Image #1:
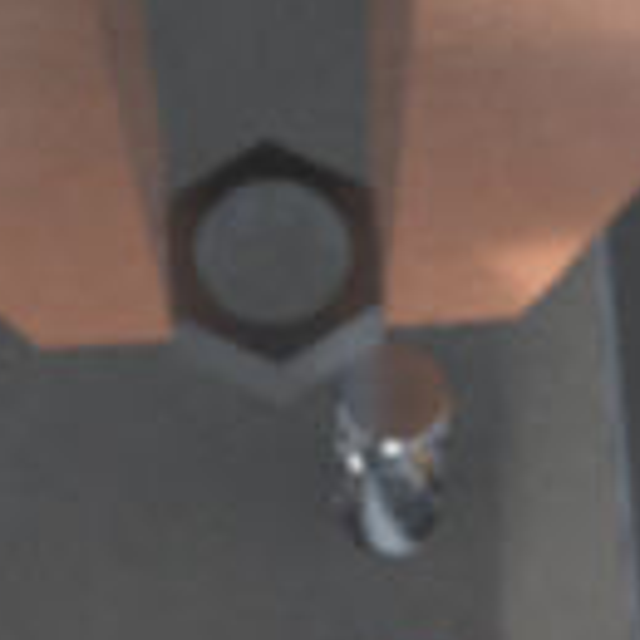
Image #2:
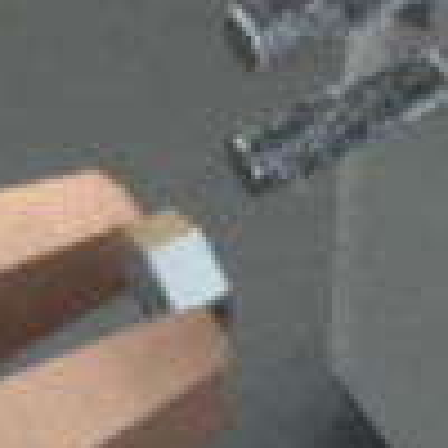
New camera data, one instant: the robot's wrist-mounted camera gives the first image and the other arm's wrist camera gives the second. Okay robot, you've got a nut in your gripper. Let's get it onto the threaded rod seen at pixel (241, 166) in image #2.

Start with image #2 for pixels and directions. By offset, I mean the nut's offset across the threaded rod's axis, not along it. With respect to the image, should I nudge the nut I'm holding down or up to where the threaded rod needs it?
up
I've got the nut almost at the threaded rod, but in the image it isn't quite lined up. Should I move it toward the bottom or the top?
top
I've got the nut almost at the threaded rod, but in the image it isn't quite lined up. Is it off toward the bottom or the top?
bottom
